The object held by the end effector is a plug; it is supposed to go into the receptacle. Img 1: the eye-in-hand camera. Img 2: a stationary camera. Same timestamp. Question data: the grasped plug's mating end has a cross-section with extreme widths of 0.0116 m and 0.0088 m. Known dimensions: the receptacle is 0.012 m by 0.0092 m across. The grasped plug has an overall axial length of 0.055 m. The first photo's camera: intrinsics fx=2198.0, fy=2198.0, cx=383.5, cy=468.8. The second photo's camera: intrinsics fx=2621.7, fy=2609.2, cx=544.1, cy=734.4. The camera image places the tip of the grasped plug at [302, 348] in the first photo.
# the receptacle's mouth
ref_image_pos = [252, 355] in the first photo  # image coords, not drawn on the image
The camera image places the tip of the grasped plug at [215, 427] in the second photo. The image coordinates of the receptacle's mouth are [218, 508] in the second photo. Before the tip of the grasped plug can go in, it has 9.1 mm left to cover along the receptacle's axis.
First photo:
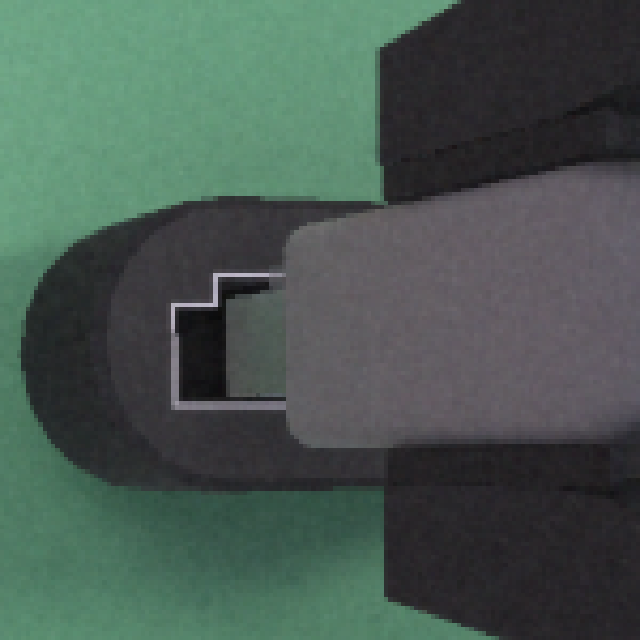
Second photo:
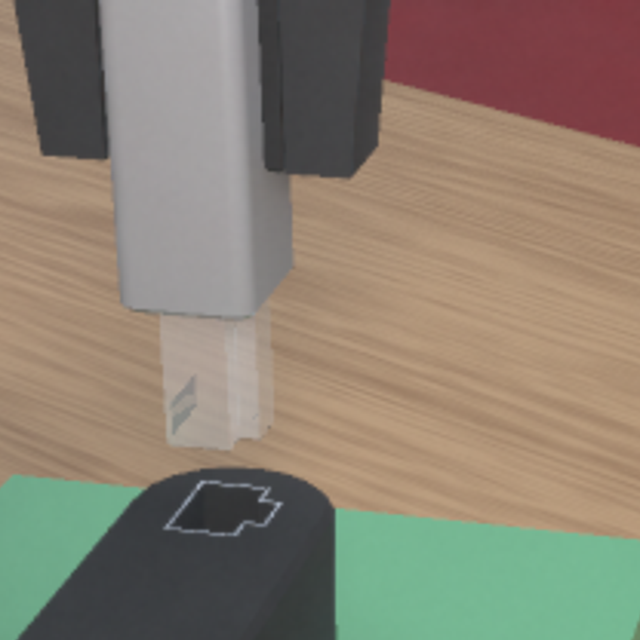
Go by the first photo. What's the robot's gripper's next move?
It's lined up and straight, so guide it straight in.
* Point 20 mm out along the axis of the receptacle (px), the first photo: [371, 339]
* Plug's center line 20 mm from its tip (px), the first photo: [439, 333]
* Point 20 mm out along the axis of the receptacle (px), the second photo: [211, 327]
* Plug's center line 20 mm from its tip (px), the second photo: [206, 241]
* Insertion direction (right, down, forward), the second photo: [-0.03, 0.87, 0.48]
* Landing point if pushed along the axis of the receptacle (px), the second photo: [218, 508]
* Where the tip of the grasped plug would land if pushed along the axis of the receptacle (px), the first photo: [251, 354]

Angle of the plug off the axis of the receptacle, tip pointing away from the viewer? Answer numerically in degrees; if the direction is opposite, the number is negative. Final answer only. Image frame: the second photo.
1
